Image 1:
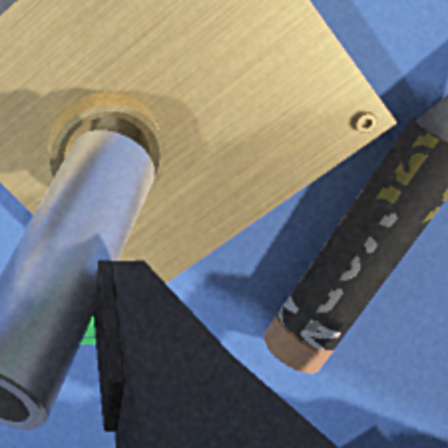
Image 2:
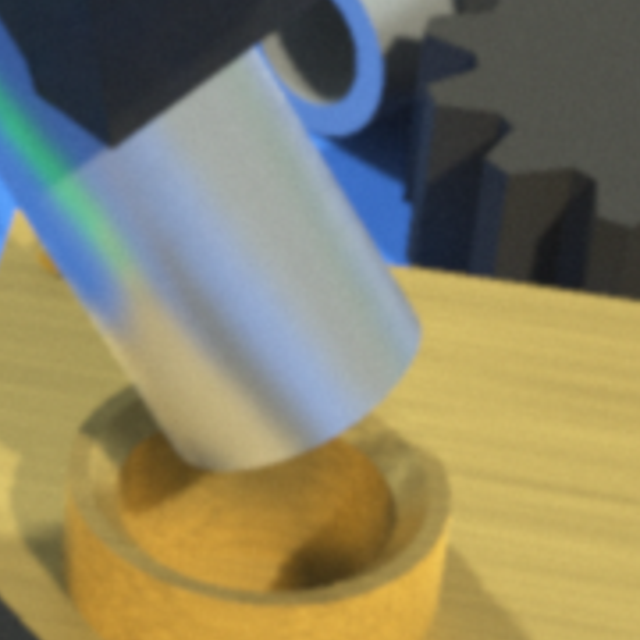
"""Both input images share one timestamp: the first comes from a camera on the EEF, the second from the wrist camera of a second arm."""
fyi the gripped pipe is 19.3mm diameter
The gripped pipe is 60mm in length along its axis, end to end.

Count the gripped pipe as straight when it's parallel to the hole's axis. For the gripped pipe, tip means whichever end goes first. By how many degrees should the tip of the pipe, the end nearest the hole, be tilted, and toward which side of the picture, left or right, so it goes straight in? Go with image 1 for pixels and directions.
29° to the left
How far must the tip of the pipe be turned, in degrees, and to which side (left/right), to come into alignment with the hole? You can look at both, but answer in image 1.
29 degrees, left
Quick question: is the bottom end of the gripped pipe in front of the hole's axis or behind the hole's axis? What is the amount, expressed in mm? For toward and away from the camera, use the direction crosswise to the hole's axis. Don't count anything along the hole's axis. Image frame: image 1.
2.5 mm in front
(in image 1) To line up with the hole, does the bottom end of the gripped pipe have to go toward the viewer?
no
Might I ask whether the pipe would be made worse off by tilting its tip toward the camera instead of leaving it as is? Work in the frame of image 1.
Yes
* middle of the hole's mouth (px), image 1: x=108, y=160
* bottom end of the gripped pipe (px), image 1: x=112, y=164
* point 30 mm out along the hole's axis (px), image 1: x=124, y=223
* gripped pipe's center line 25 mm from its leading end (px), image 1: x=70, y=248
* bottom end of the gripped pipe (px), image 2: x=293, y=379
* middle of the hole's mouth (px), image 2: x=256, y=479
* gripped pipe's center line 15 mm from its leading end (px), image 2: x=191, y=217
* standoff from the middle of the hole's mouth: 8.0 mm
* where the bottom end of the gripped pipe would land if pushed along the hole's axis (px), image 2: x=284, y=465
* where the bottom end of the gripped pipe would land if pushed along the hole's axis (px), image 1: x=108, y=149
